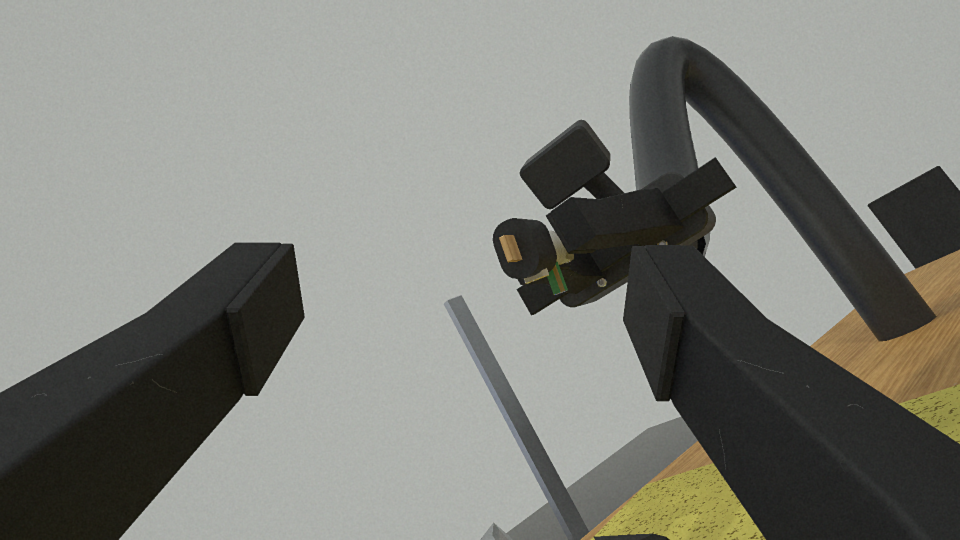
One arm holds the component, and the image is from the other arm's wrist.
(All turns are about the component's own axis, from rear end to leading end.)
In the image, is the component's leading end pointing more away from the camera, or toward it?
Toward
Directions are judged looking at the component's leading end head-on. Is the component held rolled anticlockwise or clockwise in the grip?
Clockwise
